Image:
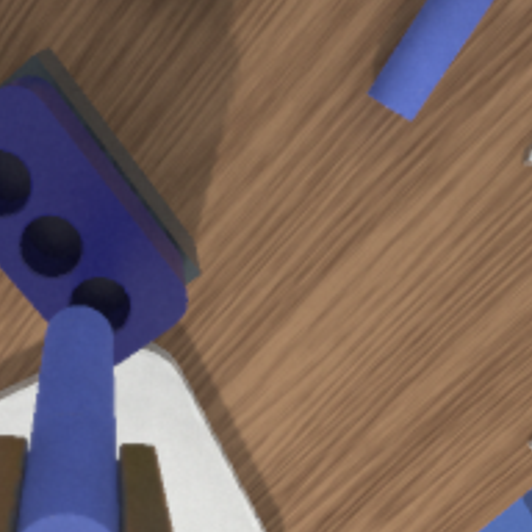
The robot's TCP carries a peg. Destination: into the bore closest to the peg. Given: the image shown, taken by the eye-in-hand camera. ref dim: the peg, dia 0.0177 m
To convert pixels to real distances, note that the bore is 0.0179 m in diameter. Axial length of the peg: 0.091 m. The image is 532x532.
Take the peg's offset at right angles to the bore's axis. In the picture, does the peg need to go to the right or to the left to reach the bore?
It needs to go to the right.

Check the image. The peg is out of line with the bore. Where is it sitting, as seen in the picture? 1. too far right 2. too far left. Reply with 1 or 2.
2

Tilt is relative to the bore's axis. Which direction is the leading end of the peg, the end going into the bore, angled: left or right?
left

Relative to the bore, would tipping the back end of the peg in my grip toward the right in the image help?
No

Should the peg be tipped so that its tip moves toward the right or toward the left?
Its tip should move toward the right.

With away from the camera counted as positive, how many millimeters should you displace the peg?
2 mm

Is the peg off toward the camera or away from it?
toward

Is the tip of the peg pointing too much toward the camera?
Yes

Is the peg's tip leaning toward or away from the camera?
It's leaning toward the camera.

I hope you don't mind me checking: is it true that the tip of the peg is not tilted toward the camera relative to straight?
No
